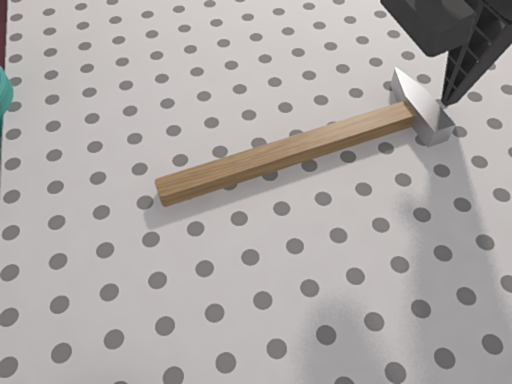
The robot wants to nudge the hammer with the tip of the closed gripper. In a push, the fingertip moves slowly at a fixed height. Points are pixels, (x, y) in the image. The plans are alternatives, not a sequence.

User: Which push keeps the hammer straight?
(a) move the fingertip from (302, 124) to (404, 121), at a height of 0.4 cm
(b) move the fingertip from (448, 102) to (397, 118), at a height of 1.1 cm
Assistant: (b)
